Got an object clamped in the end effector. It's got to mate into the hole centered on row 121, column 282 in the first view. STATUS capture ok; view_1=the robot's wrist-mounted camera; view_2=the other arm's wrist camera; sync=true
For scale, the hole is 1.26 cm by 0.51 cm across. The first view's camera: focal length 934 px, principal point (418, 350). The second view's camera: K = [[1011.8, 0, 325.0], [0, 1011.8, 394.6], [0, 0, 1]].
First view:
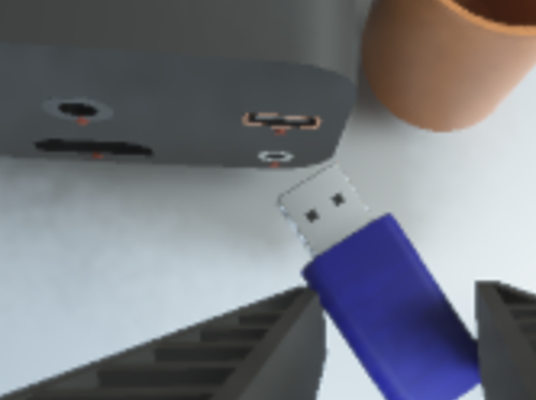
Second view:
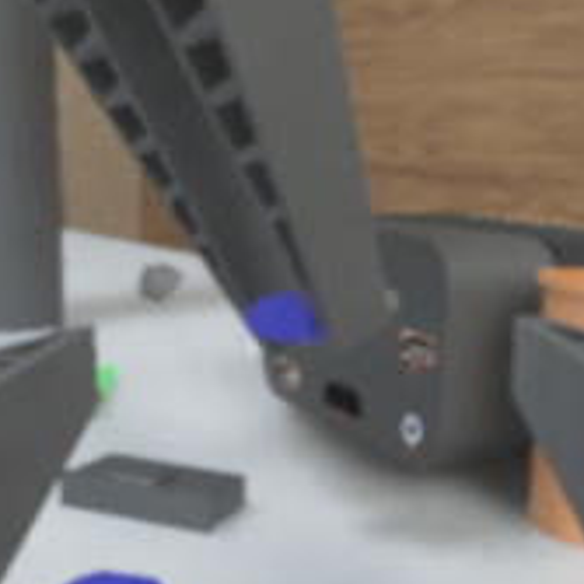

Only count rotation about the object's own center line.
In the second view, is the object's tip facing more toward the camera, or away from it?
away
